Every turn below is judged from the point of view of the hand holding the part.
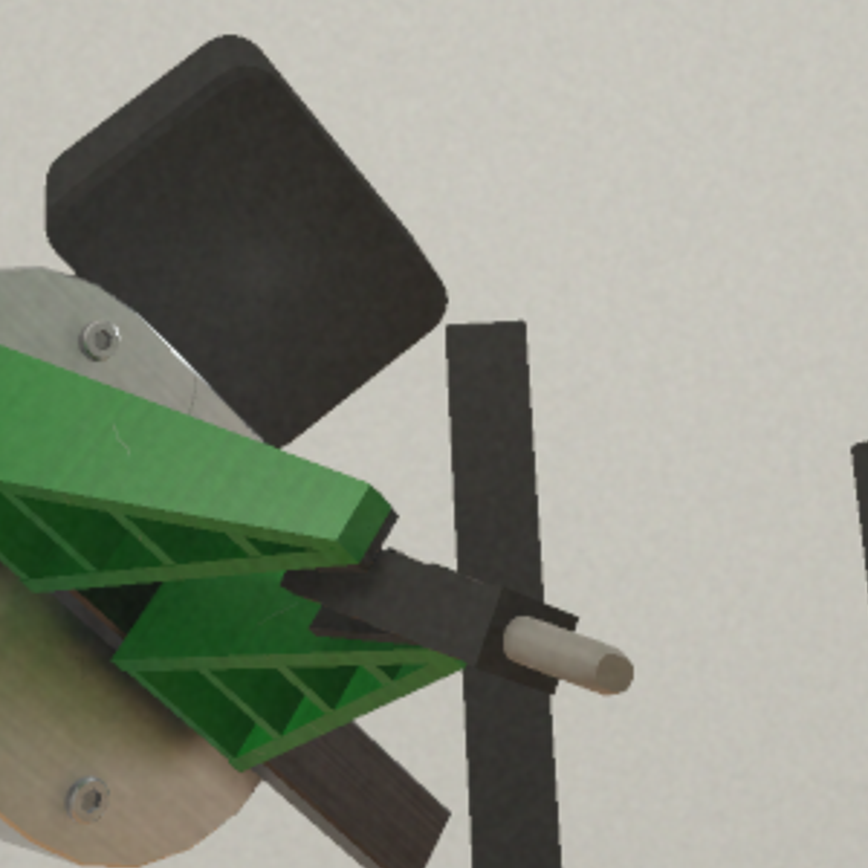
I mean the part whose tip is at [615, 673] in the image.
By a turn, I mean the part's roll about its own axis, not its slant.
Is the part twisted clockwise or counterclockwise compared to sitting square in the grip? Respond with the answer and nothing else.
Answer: clockwise

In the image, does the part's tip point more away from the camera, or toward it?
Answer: toward

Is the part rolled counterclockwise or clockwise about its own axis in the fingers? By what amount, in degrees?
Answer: 19.9° clockwise
